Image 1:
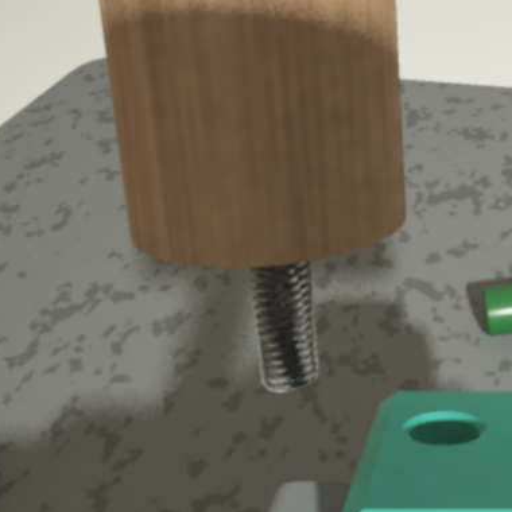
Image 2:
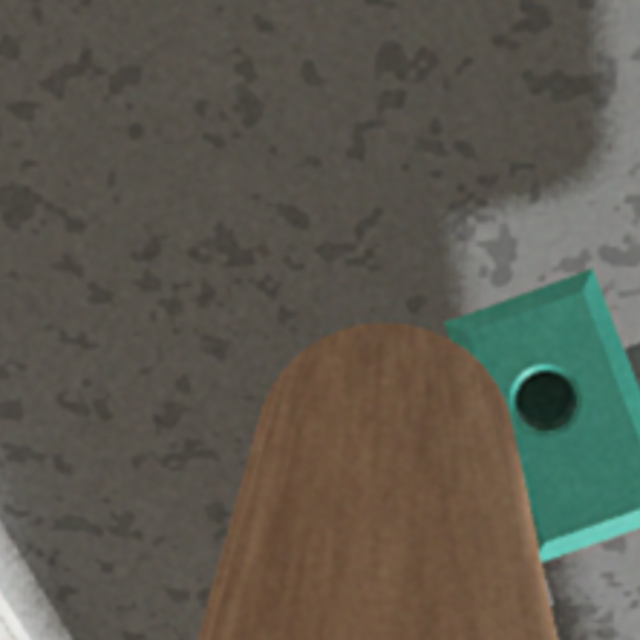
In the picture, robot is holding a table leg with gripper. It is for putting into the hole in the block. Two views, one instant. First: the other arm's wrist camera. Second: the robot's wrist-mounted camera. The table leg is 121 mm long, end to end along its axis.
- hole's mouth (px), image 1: (444, 427)
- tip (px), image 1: (290, 377)
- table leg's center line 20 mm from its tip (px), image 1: (274, 197)
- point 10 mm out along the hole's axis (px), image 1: (444, 325)
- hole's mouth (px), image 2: (545, 400)
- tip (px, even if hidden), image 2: (386, 400)
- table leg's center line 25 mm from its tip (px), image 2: (384, 471)
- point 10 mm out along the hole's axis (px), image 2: (547, 404)
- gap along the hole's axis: 2.9 mm
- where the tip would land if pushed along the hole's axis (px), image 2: (389, 399)
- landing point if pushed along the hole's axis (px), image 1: (290, 404)
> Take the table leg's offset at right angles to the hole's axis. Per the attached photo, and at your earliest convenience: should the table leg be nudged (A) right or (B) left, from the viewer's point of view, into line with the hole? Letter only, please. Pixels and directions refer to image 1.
A
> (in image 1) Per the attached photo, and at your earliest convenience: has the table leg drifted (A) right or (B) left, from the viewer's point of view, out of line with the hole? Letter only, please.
B
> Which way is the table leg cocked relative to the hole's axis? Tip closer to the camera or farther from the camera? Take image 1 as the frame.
farther
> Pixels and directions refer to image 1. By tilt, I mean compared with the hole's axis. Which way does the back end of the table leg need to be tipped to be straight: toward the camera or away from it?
The back end needs to be tipped away from the camera.
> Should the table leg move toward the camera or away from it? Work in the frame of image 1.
toward
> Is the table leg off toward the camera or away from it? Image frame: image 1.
away
